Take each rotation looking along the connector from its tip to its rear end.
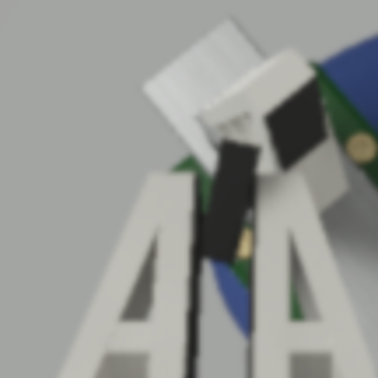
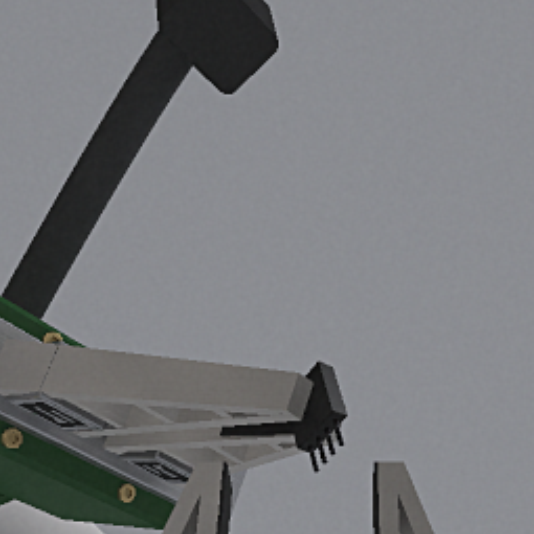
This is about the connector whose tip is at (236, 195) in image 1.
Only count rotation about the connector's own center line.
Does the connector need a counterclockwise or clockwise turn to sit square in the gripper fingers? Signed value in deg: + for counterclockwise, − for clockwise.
-12
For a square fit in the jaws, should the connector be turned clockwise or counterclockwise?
Clockwise
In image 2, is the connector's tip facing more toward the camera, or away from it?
Toward
